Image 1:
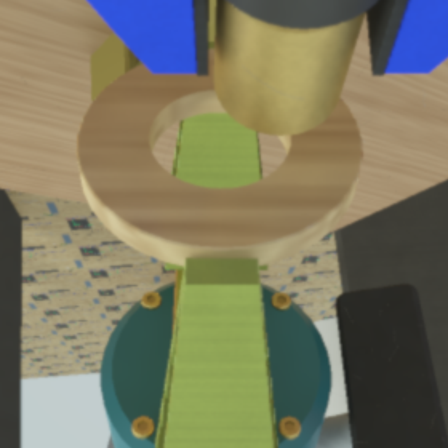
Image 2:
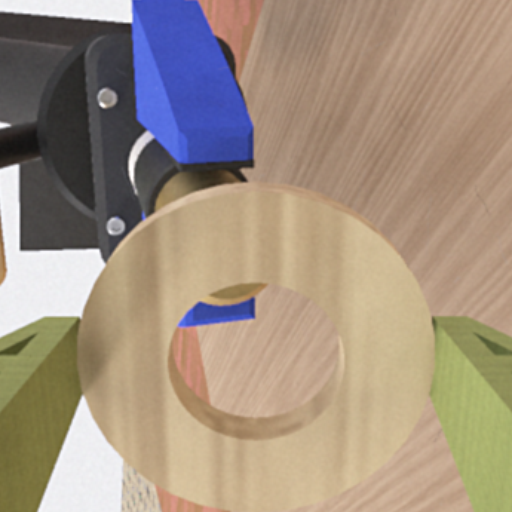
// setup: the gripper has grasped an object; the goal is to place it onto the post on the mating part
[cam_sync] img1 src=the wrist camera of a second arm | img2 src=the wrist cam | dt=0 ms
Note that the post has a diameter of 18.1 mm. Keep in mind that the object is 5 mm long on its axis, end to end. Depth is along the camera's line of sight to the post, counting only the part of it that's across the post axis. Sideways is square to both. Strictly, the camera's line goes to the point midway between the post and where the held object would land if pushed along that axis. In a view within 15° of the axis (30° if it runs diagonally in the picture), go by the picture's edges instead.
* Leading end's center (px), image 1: (220, 136)
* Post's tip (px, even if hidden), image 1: (276, 88)
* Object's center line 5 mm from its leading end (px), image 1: (219, 158)
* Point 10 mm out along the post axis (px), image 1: (270, 125)
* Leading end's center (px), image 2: (256, 345)
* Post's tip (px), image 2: (231, 256)
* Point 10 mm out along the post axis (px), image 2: (247, 281)
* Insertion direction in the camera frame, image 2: [-0.26, -0.27, 0.93]
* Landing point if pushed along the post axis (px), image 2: (233, 302)
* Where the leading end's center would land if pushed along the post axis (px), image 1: (222, 86)
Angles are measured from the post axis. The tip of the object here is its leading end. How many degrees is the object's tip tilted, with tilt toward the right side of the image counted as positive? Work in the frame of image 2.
13°
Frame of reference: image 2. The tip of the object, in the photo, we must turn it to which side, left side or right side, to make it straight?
left
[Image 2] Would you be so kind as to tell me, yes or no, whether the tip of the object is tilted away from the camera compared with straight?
Yes
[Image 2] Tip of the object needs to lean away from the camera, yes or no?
No
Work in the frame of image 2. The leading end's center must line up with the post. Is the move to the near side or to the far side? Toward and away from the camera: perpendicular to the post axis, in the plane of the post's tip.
Near side
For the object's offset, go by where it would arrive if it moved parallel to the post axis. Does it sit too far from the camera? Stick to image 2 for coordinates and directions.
Yes.
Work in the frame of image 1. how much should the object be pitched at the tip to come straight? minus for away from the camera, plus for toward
+15°
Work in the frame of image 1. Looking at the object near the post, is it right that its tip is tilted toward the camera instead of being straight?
No
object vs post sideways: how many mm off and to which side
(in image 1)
8 mm, left
